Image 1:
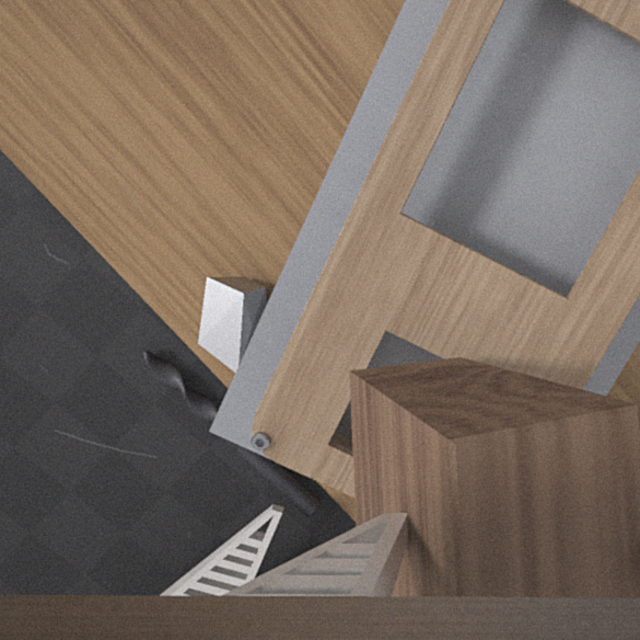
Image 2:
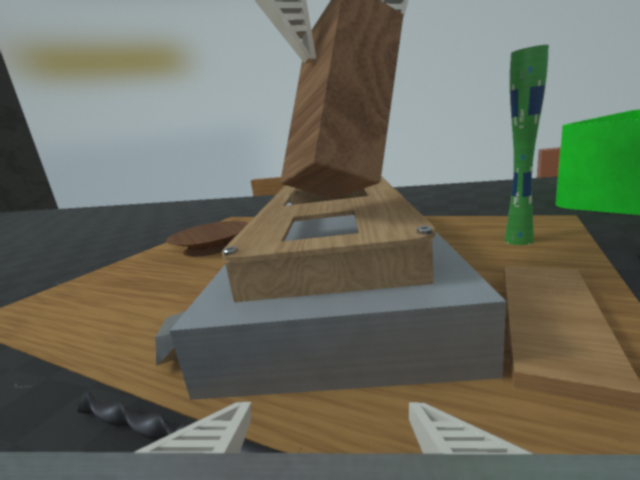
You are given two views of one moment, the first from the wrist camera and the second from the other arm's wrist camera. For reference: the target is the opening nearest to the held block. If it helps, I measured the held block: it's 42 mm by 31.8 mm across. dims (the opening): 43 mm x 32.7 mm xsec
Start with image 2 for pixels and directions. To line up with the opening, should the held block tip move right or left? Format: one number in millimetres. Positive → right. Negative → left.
-4.3

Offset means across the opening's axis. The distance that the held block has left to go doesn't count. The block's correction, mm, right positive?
-4.3 mm

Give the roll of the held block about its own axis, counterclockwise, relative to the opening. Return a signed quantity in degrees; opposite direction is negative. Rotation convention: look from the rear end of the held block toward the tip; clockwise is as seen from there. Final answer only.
28

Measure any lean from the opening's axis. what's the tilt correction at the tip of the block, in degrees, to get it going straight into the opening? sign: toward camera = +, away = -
-26°

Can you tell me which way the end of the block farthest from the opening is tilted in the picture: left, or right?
Right

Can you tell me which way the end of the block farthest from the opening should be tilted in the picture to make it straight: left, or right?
Left

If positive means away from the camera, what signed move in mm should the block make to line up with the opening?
-3.2 mm

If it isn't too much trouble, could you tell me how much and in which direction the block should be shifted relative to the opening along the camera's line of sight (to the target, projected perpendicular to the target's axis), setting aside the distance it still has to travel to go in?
3.2 mm toward the camera
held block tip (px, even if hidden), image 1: [410, 439]
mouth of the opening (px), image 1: [403, 411]
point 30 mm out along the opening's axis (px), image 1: [382, 469]
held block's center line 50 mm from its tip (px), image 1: [478, 497]
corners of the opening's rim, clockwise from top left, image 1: [385, 330], [482, 377], [420, 487], [327, 444]
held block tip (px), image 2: [326, 183]
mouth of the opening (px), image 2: [321, 223]
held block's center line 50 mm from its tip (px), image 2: [341, 85]
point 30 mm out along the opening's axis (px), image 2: [313, 159]
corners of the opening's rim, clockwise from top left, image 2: [293, 216], [354, 210], [359, 233], [280, 241]
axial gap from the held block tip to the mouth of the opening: 18.0 mm
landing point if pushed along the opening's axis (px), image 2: [330, 221]
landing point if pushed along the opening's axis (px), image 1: [420, 408]
